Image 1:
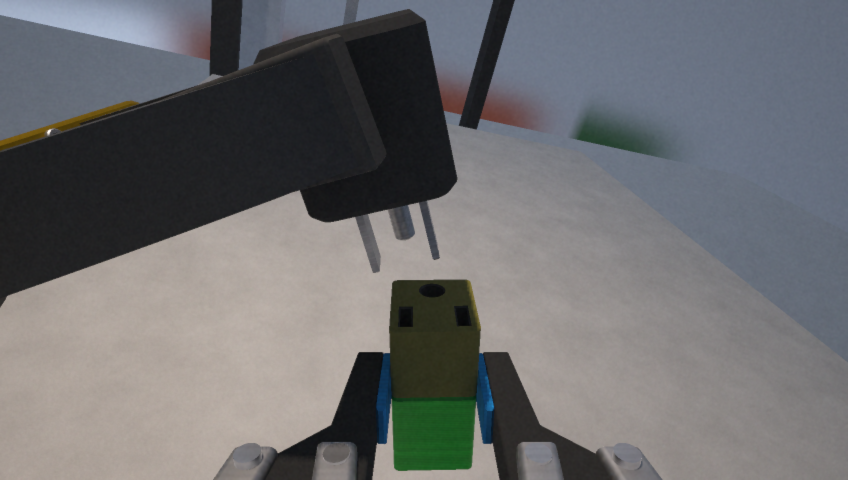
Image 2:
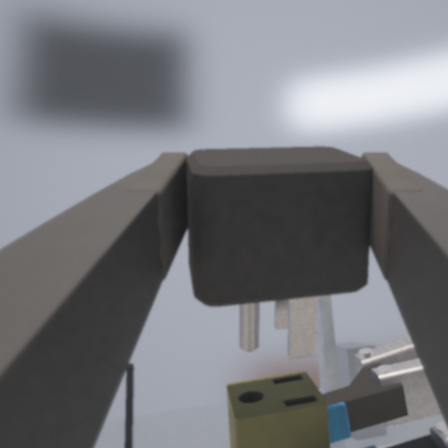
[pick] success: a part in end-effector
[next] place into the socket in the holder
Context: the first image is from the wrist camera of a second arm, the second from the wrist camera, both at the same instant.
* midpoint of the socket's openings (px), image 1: x=433, y=303
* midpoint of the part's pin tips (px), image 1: x=406, y=248
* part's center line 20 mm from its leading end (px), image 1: x=382, y=163
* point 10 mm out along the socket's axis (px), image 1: x=433, y=265
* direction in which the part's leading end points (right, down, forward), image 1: [0.22, 0.87, 0.45]
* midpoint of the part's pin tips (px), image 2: x=273, y=344
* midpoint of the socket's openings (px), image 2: x=274, y=392
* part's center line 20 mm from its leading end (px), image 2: x=274, y=264
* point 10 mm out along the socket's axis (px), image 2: x=271, y=352
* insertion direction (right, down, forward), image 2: [0.07, 1.00, -0.06]
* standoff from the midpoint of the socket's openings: 0.0141 m
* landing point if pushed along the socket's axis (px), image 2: x=277, y=404
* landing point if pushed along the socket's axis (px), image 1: x=406, y=302

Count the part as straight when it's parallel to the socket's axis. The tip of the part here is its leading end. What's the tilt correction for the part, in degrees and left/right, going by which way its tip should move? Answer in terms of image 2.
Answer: 4.1° right

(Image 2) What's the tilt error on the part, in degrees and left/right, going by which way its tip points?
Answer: 4.1° left

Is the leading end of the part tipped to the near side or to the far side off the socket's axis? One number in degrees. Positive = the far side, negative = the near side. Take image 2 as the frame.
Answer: 12.3

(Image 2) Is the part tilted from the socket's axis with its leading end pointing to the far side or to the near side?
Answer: far side

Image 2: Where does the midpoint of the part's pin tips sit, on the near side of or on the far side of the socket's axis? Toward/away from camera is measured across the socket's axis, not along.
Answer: near side

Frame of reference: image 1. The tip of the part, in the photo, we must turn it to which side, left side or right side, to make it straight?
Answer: left

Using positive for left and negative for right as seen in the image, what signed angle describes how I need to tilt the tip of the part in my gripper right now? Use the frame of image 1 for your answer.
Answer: 12.8°

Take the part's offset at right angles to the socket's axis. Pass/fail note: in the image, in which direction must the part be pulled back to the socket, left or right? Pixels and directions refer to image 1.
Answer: Right
